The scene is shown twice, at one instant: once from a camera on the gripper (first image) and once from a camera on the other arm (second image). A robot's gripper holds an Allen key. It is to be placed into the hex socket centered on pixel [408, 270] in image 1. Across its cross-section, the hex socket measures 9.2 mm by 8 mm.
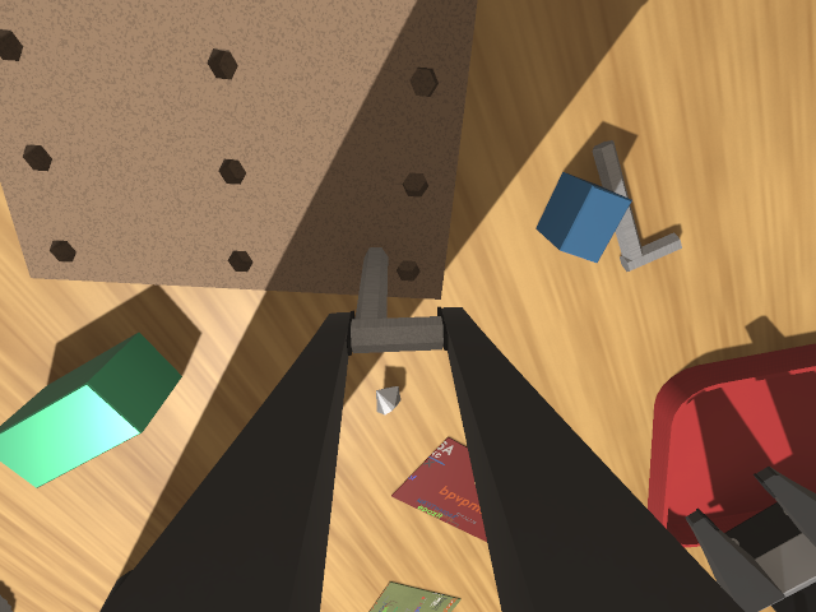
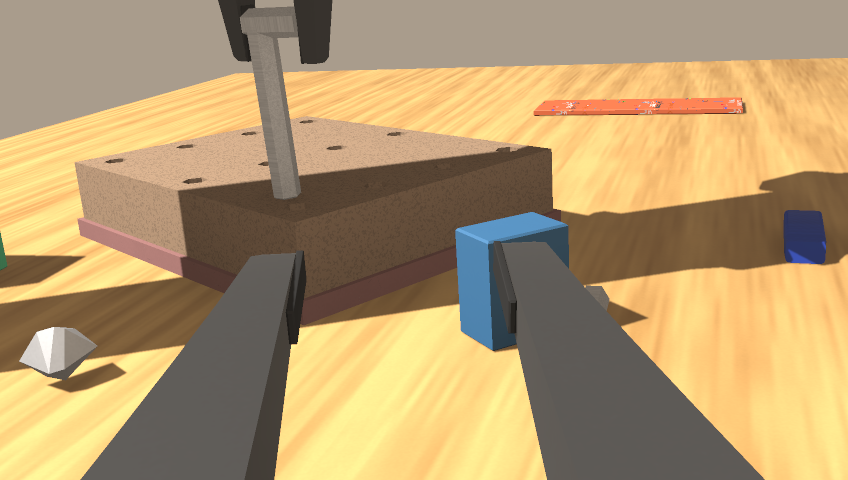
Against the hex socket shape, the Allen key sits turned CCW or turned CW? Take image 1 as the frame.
CCW
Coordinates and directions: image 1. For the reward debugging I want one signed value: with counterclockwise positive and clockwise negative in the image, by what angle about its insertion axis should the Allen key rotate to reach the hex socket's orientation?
-6°
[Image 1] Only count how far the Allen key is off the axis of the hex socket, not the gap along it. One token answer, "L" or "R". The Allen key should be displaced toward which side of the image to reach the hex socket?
R
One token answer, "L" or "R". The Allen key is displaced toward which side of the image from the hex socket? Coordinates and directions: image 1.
L
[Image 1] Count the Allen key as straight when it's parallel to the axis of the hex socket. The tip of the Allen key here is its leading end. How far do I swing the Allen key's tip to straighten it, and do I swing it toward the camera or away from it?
3°, away from the camera
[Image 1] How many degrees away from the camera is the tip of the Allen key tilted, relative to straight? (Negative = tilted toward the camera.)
-3°
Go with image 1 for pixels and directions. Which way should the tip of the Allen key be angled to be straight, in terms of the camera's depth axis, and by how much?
Away from the camera, 3°
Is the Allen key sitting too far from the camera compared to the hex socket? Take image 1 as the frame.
No
